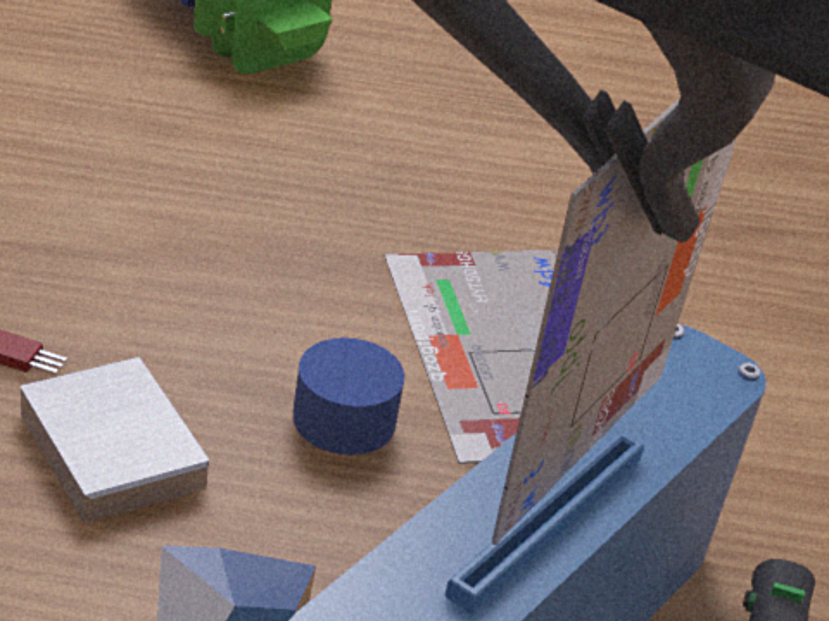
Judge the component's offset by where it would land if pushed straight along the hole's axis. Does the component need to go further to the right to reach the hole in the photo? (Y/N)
N
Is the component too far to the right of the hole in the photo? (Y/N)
Y
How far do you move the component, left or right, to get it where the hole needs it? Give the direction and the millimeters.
2.4 mm left
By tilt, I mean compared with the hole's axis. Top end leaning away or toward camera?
toward
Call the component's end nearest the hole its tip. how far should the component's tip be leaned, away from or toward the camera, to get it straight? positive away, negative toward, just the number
-10.1°
